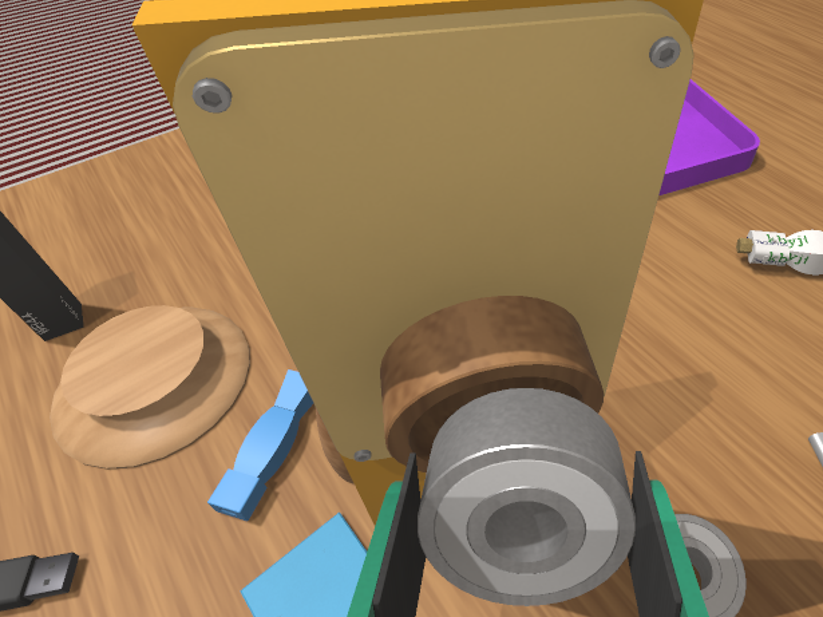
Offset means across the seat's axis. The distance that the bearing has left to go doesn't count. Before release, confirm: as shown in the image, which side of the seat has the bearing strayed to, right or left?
Right

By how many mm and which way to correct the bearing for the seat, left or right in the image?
3.3 mm left

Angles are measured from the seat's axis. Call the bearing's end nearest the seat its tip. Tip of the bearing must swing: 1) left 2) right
1

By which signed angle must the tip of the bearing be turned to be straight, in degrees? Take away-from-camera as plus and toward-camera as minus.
-26°

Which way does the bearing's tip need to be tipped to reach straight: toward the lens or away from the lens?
Toward the lens, by 26°.

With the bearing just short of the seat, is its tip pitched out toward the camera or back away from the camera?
Back away from the camera

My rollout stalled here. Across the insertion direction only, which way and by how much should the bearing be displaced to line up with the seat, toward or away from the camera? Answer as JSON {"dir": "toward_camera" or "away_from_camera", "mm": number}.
{"dir": "away_from_camera", "mm": 2.7}
